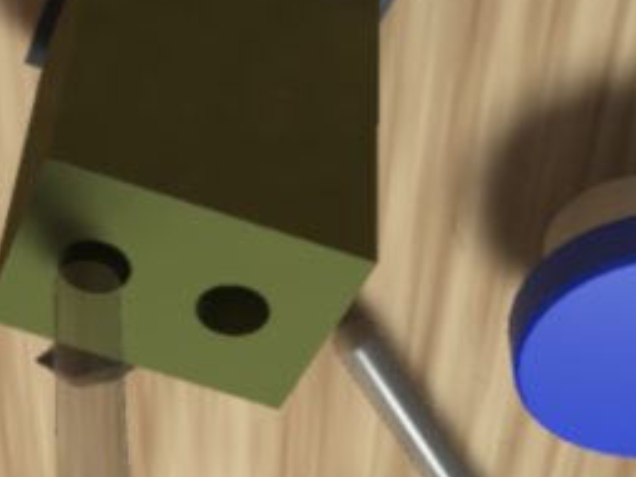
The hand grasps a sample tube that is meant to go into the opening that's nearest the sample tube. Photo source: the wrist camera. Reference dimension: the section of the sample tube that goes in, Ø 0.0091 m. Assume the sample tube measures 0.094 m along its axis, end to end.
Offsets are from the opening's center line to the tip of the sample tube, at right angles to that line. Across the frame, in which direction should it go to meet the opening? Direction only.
right
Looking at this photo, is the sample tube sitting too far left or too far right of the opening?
It's sitting too far left.
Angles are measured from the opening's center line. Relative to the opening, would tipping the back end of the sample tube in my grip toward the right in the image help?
No
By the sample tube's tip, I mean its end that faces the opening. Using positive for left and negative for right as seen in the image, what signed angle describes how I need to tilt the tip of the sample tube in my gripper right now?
-9°
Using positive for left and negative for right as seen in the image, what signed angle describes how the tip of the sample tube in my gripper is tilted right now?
9°
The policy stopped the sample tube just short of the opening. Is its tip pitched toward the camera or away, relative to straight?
Its tip is pitched toward the camera.
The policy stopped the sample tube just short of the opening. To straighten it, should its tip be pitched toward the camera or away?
Its tip should be pitched away from the camera.
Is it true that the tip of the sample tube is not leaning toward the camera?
No
